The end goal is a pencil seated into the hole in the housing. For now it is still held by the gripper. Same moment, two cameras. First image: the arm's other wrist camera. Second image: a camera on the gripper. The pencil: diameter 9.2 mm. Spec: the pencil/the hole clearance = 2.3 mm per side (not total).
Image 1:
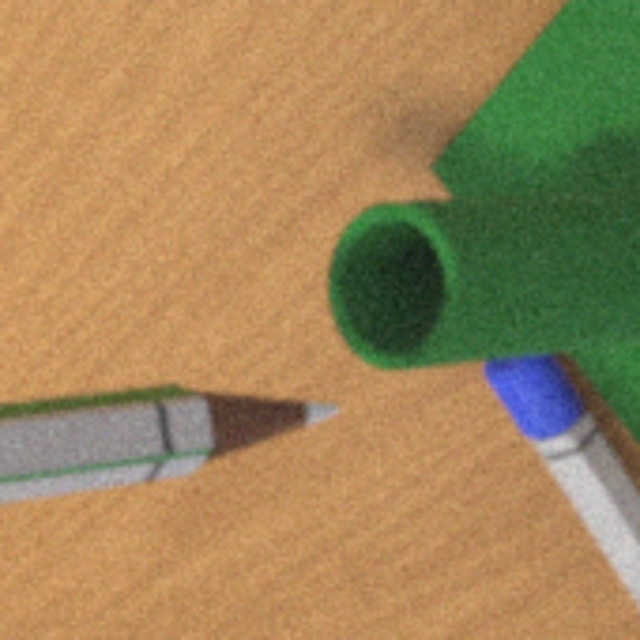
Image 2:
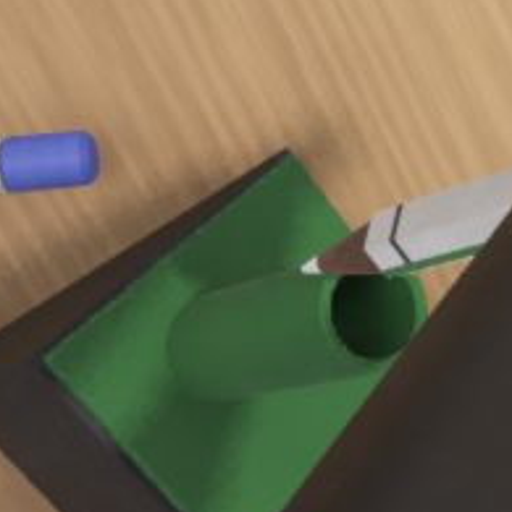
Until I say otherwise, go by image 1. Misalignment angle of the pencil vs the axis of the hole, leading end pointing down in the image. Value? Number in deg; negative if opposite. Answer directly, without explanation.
0.0
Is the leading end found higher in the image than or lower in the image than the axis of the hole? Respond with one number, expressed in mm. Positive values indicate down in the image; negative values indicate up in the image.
+12.0
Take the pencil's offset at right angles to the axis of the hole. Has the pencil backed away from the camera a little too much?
Yes
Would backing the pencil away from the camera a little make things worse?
Yes
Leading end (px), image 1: (335, 409)
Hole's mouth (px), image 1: (387, 287)
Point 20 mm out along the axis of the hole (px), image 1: (234, 299)
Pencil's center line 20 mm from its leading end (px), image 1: (184, 428)
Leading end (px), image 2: (304, 269)
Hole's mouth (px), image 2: (377, 309)
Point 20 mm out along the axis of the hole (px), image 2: (468, 287)
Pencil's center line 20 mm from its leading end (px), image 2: (395, 242)
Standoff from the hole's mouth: 2.7 mm
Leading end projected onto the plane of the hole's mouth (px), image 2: (293, 272)
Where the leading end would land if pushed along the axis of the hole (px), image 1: (354, 406)
